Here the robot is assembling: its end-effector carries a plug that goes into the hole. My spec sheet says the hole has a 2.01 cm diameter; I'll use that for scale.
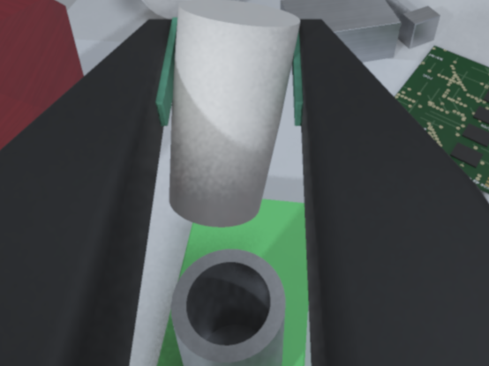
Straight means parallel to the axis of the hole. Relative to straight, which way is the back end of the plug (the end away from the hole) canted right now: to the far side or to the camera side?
Far side

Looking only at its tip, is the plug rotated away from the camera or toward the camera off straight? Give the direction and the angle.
Toward the camera, 24°

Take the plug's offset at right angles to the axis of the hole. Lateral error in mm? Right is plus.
-0.8 mm

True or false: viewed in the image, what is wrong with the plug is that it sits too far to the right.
False

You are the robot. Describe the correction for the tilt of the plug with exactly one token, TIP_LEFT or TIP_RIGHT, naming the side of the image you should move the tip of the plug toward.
TIP_RIGHT

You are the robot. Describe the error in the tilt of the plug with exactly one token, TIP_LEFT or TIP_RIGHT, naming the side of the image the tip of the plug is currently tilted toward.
TIP_LEFT
